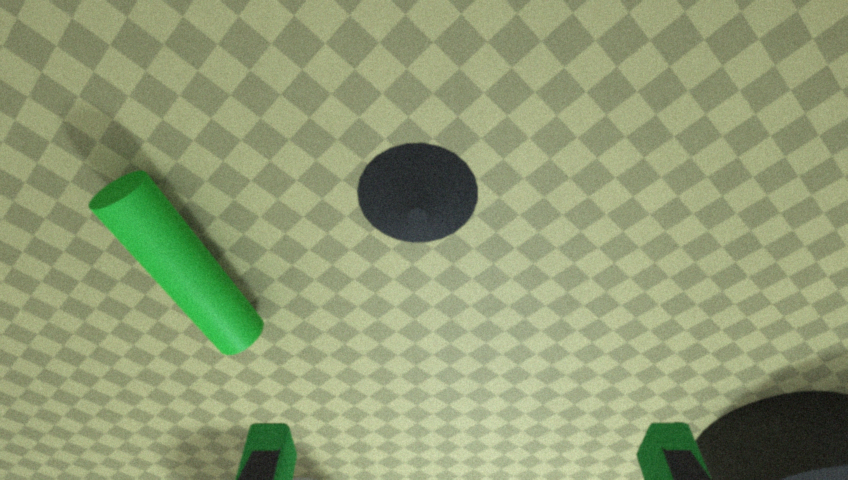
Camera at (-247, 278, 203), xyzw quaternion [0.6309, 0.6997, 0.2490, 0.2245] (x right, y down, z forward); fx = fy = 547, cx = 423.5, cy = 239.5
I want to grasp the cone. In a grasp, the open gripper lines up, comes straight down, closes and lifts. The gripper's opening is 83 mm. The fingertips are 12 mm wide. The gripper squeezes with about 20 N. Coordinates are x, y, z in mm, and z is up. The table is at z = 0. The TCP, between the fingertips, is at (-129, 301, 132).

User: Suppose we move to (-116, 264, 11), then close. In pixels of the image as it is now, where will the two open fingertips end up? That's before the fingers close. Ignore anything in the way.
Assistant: (259, 189) and (457, 188)

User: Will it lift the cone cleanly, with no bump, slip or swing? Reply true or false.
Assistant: false
